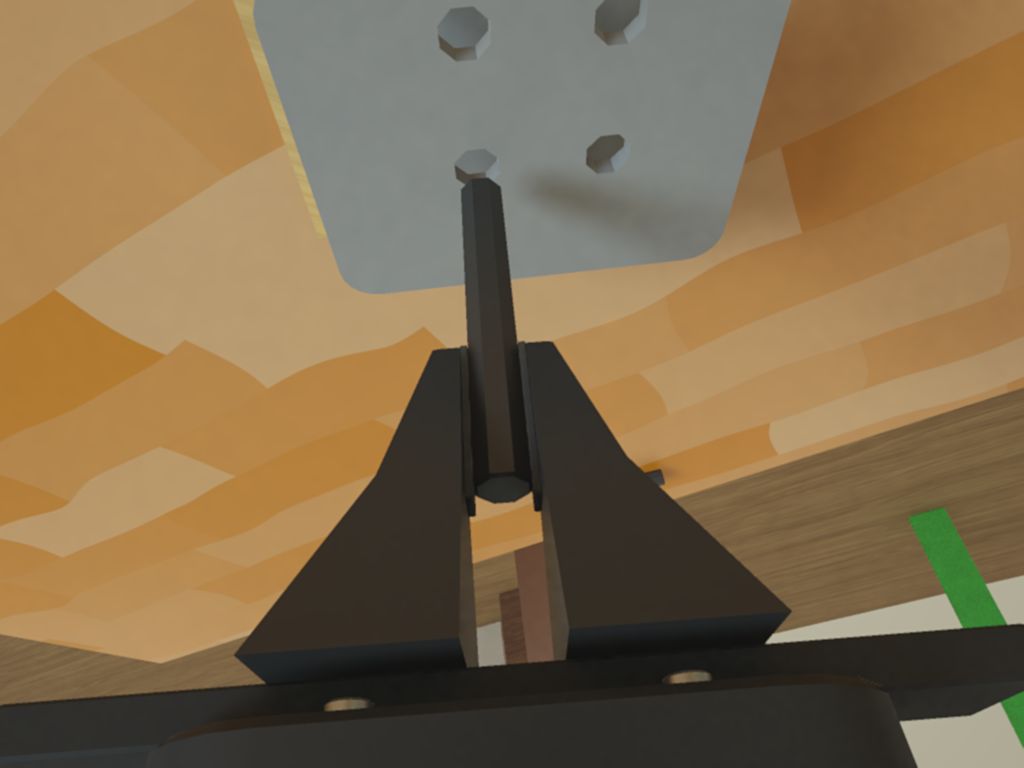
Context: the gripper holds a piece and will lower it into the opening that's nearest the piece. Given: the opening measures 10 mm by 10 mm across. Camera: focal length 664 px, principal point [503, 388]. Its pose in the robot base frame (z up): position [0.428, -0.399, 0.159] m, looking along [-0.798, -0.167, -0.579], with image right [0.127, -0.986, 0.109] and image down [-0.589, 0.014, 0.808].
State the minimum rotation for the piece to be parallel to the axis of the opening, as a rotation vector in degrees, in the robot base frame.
[3, -3, 0]

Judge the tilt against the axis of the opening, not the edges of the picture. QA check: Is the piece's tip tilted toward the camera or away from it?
The tip is tilted 3° away from the camera.

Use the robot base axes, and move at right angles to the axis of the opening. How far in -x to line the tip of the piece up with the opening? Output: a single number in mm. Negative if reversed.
0.7

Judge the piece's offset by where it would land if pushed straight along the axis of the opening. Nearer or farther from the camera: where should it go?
farther

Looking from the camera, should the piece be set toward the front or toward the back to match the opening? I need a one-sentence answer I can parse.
It should be set toward the back.

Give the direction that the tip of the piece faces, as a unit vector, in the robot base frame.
[-0.05, -0.05, -1.00]

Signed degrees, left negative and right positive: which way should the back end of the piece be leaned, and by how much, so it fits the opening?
+2°

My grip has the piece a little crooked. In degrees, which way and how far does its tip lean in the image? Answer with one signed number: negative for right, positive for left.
-2°

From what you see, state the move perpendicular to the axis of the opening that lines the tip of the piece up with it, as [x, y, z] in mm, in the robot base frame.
[-0.7, 0.0, 0.0]

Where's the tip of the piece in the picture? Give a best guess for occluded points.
[481, 193]

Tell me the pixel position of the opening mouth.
[477, 168]

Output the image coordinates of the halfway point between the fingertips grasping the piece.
[493, 354]

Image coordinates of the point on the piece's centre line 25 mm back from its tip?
[486, 270]

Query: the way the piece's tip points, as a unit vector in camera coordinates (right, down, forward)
[-0.07, -0.78, 0.62]

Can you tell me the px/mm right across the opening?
4.4

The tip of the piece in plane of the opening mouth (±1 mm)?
No

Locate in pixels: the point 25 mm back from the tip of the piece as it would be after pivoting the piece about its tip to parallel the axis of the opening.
[492, 275]

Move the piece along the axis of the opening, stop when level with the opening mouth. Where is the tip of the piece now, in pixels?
[477, 166]

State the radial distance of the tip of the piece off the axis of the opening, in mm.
0.7 mm
